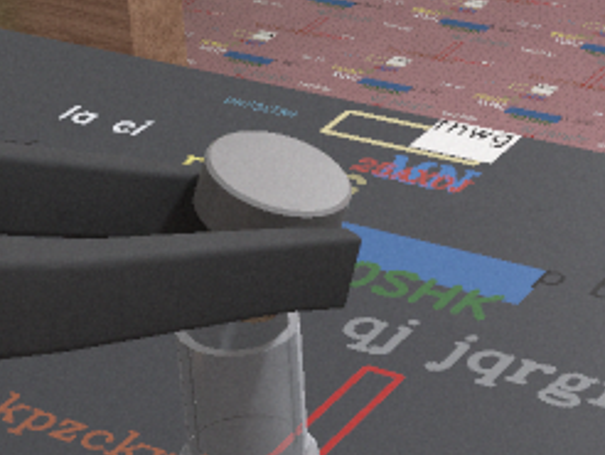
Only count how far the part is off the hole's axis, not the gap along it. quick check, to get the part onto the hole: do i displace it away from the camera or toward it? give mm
away from the camera, 3.6 mm
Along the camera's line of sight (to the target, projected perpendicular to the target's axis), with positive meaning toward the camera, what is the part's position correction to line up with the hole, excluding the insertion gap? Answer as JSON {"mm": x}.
{"mm": -3.6}
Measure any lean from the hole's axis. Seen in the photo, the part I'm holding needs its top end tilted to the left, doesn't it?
Yes
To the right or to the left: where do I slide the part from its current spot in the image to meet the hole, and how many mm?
To the left, 1.5 mm
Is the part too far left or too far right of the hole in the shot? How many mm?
Right, 1.5 mm
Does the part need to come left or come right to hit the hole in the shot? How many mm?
Left, 1.5 mm
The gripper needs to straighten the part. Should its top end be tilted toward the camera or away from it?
away
